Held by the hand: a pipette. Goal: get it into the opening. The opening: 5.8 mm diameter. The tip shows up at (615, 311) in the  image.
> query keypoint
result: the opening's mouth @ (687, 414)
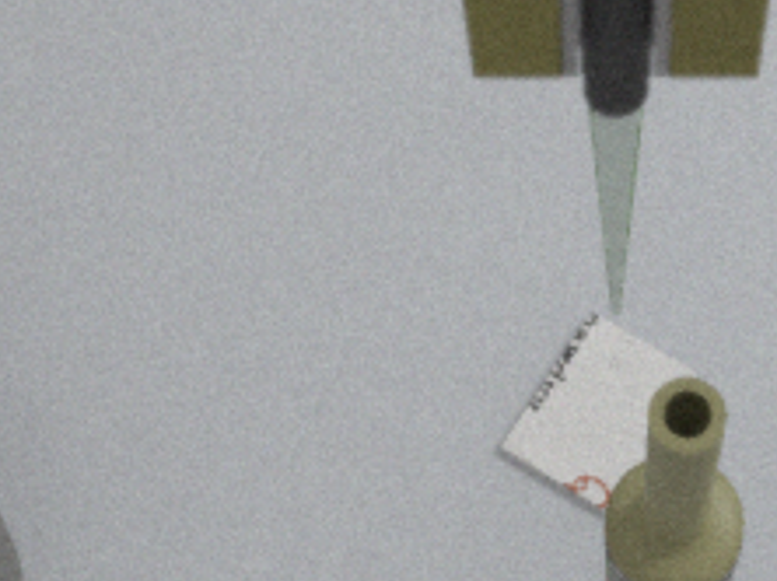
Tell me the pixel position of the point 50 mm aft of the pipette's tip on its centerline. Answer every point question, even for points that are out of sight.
(615, 60)

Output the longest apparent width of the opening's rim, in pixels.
50 px

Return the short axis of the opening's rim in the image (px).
47 px

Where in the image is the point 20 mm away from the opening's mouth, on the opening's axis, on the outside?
(694, 356)

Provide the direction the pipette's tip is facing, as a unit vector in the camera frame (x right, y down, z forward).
[0.00, 0.49, 0.87]

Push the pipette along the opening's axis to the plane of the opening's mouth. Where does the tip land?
(616, 370)

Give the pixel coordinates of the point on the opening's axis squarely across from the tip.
(694, 359)

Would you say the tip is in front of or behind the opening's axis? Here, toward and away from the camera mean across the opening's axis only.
Behind

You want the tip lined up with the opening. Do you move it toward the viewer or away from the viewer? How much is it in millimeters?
Toward, 5.0 mm

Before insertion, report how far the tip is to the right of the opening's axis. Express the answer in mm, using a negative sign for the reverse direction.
-8.7

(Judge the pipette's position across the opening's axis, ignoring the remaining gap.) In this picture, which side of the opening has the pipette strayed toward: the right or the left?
It has strayed toward the left.

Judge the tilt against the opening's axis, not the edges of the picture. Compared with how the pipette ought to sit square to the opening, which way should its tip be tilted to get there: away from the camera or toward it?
Away from the camera
